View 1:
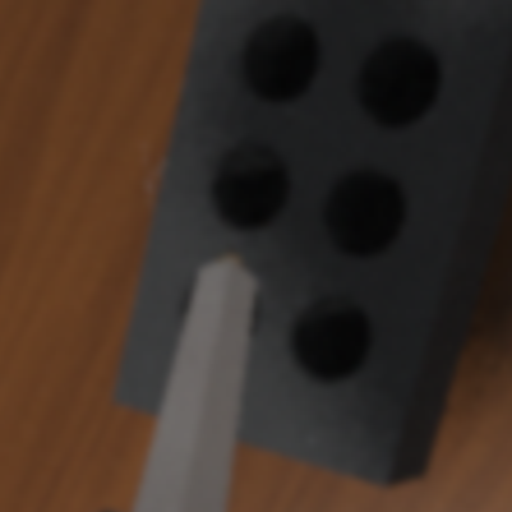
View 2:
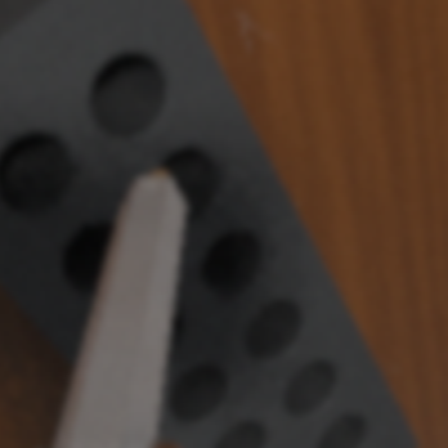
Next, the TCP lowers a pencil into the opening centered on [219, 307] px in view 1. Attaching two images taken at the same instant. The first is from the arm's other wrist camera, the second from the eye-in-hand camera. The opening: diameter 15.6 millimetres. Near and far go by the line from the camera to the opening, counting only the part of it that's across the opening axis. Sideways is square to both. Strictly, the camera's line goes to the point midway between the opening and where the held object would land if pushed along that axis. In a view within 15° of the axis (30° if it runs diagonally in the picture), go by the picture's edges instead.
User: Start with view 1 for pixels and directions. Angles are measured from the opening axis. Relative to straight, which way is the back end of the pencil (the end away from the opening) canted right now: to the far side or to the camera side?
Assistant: Camera side

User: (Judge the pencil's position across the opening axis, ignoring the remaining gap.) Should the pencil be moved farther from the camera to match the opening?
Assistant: Yes

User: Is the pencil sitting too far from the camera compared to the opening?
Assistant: No

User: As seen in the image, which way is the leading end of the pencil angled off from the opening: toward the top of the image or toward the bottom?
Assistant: top

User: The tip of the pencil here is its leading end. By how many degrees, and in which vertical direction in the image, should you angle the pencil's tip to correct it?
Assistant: 19° down

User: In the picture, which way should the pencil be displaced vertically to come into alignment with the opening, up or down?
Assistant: Down

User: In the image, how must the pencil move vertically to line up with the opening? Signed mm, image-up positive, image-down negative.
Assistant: -9.8 mm
